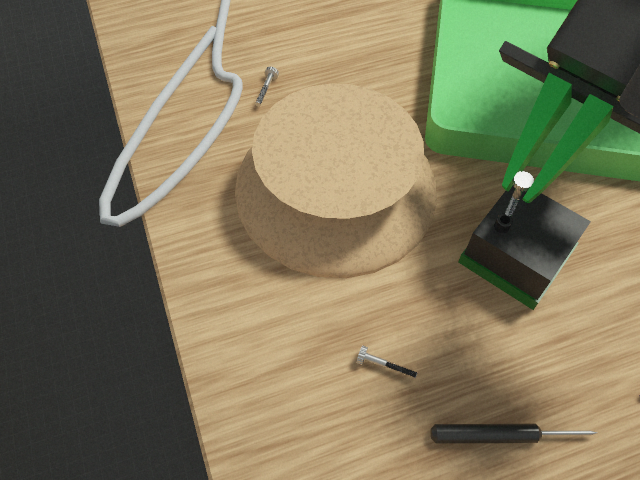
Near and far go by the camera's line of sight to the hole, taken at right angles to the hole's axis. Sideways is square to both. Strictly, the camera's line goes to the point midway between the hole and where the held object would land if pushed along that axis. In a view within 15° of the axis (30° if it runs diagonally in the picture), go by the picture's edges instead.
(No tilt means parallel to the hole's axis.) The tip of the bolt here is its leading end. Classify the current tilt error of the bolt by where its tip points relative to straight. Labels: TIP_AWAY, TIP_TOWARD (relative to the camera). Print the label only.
TIP_AWAY

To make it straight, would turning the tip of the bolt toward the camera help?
Yes

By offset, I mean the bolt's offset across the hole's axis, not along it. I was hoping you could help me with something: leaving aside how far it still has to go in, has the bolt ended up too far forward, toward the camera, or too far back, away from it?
back

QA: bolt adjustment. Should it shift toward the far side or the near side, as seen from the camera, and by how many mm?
Near side, 3.1 mm

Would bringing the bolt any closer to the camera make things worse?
No
